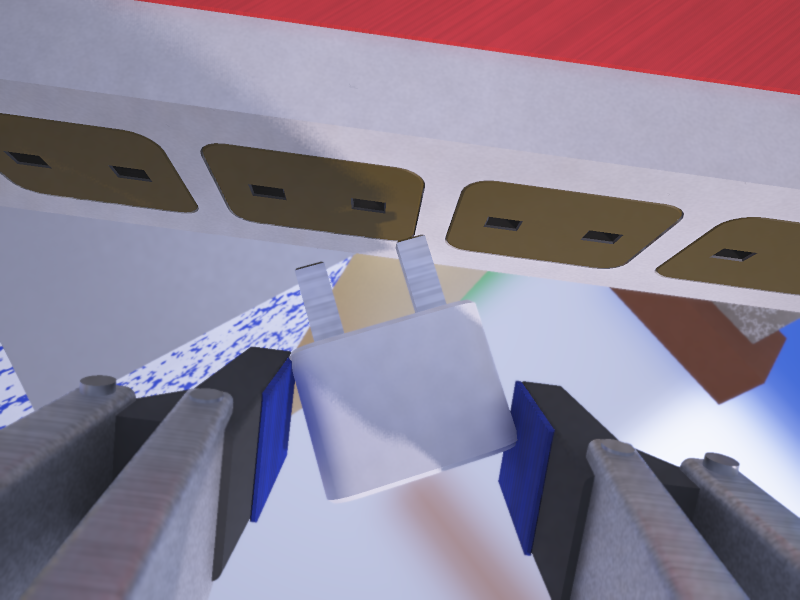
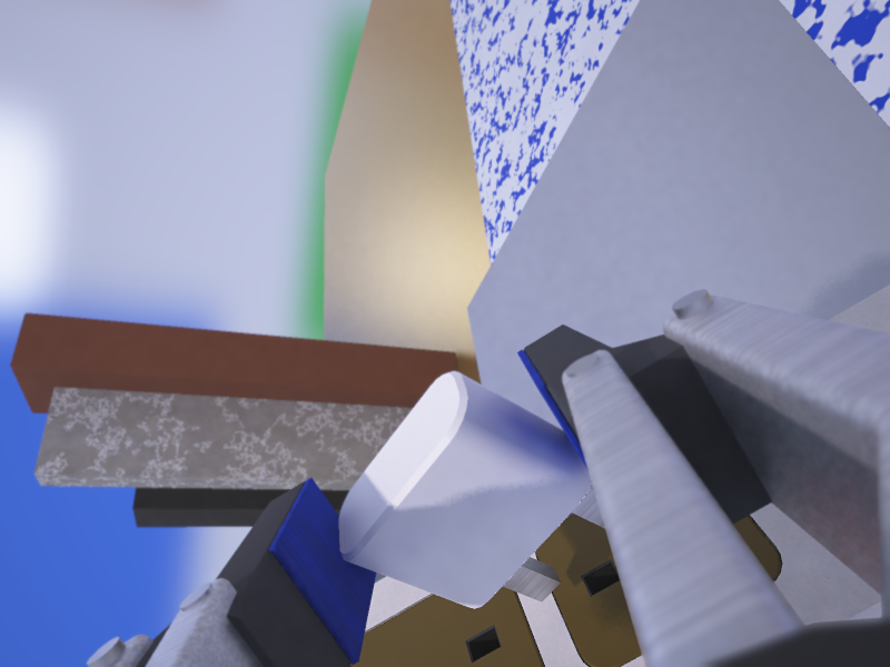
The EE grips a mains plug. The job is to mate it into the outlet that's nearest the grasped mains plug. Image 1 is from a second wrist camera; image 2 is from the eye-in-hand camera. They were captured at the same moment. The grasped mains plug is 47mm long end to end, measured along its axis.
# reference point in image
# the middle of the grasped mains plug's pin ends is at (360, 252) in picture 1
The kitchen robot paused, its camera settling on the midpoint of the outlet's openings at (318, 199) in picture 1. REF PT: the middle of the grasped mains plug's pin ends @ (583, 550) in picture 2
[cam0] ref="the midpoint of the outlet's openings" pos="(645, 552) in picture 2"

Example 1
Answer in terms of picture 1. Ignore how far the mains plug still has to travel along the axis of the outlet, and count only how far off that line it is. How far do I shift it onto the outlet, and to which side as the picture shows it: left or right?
10.6 mm to the left

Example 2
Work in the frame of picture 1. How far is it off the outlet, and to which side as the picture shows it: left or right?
10.6 mm to the right

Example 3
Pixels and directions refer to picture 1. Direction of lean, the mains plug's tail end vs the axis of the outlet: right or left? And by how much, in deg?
24.4° right

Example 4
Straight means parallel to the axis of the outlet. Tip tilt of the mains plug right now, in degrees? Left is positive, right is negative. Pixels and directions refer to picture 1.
+24.4°

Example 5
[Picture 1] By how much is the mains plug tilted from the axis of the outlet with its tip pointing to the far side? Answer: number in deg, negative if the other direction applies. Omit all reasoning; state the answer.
-4.7

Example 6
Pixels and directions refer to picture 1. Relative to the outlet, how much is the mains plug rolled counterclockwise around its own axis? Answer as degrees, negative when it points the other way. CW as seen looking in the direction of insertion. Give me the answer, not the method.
+0.1

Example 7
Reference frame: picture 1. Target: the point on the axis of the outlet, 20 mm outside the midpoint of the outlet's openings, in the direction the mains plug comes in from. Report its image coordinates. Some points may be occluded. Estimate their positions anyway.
(302, 285)

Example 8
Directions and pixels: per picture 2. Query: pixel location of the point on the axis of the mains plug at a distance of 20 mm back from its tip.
(509, 516)

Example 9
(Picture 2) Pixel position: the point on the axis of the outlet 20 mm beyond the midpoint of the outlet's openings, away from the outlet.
(615, 503)

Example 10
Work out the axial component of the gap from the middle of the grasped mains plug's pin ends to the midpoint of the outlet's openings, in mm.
10.9

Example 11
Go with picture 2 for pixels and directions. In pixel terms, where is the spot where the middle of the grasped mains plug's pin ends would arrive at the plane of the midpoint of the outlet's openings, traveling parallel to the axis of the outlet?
(601, 575)

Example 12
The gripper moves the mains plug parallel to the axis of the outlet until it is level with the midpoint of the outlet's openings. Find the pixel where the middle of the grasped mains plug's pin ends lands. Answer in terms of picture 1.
(366, 206)
